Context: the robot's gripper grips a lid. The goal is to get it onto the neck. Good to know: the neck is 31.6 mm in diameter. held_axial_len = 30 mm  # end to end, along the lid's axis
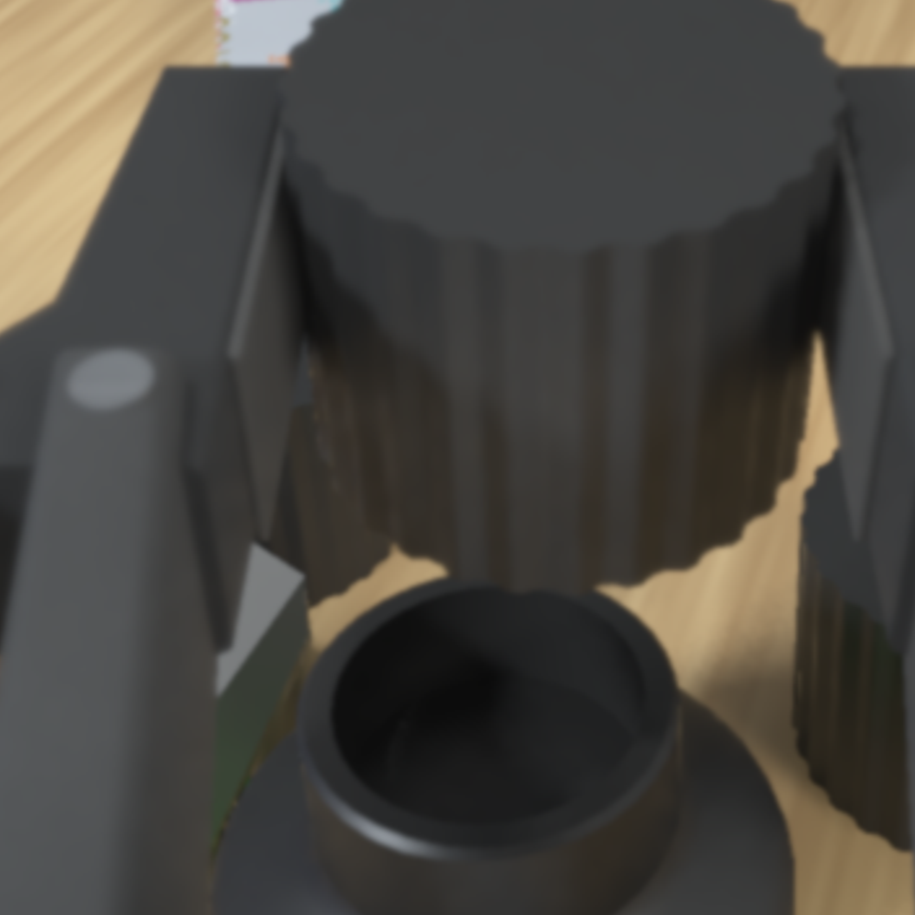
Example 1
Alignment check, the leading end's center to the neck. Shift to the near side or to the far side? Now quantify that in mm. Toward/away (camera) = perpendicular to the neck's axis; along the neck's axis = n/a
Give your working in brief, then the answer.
Leading end at [561, 404], neck at [488, 696]
Gap along the axis ≈ 25.1 mm
Pushed straight on, it lands at [573, 641]
Its miss has a component of 48.2 px to the far side
Scale that way ≈ 8.83 px/mm
Offset = 48.2 / 8.83 = 5.5 mm
Final answer: Near side, 5.5 mm
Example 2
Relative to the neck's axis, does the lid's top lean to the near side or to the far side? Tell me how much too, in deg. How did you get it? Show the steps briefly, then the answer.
If it were straight, the lid would be seen about 53° from end-on
It's seen about 46° from end-on
Its top leans 53 - 46 = 7° to the near side, so its leading end points to the far side
Final answer: Near side, 7°
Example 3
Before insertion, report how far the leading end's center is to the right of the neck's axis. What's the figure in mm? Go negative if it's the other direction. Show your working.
Leading end at [561, 404], neck at [488, 696]
Gap along the axis ≈ 25.1 mm
Pushed straight on, it lands at [573, 641]
Its miss has a component of 88.8 px right
Scale that way ≈ 11.98 px/mm
Offset = 88.8 / 11.98 = 7.4 mm
Final answer: +7.4
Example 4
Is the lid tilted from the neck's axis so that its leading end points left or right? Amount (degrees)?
Left, 2°
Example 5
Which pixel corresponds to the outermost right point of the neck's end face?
[671, 681]
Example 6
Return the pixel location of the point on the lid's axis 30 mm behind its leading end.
[561, 80]
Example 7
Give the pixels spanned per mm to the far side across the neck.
9.1
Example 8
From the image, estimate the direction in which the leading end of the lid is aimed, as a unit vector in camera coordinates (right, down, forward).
[0.00, 0.79, 0.61]
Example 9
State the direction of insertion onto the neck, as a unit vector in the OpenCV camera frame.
[0.04, 0.86, 0.51]
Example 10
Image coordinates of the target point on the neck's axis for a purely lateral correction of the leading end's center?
[467, 456]
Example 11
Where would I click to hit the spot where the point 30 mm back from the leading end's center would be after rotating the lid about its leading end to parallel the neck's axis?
[543, 55]
